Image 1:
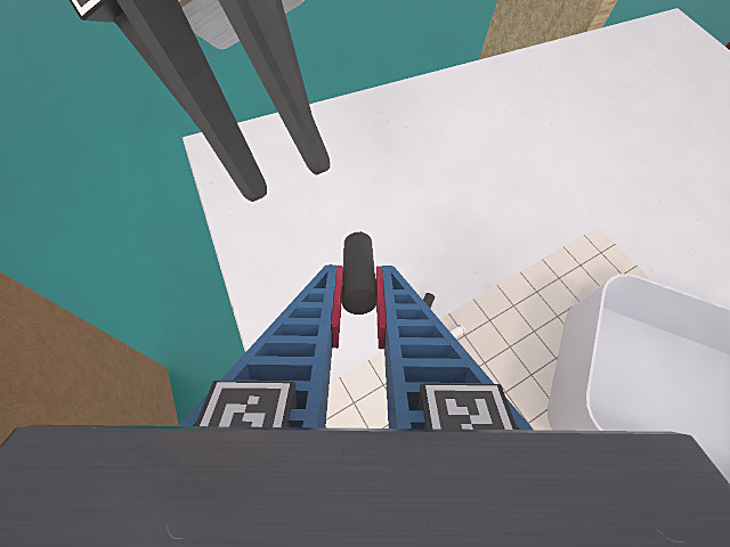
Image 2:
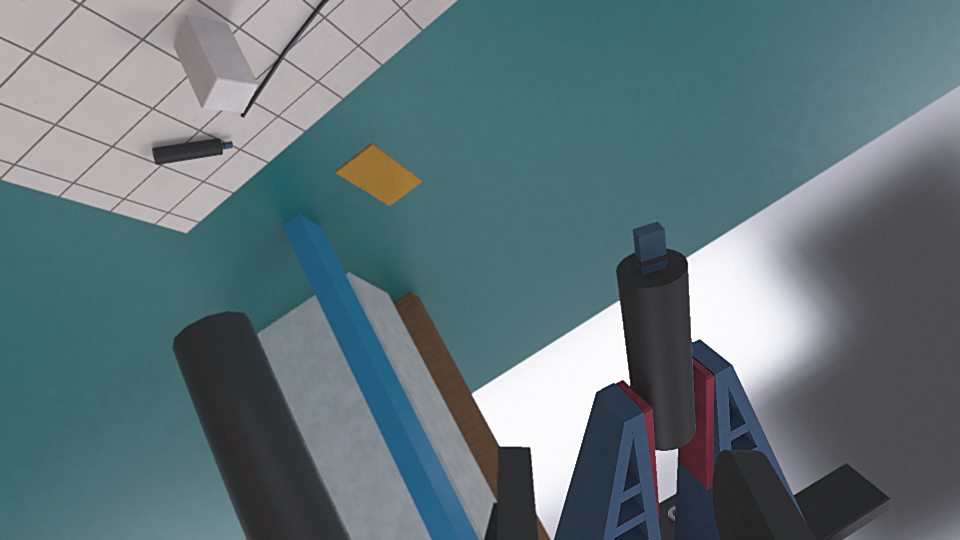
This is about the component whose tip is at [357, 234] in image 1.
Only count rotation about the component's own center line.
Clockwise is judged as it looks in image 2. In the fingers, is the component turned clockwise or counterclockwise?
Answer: Clockwise
